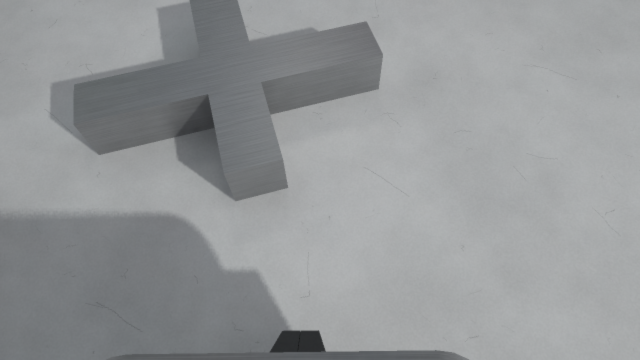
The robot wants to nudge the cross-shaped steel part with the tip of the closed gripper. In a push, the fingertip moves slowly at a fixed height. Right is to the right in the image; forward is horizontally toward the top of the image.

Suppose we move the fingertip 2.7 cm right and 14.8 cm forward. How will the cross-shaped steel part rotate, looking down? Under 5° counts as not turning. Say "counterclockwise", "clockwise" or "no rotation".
counterclockwise

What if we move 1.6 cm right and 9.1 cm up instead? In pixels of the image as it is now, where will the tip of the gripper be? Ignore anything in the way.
[368, 211]
